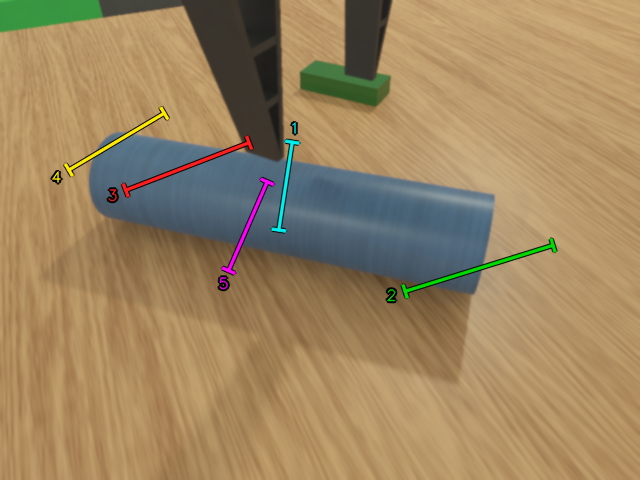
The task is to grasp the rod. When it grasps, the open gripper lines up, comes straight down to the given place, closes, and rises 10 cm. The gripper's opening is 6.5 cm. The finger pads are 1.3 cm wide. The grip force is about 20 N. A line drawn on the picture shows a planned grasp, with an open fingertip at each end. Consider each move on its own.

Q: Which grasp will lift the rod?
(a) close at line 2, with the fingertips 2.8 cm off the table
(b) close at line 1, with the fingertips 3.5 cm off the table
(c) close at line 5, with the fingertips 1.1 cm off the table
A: (c)
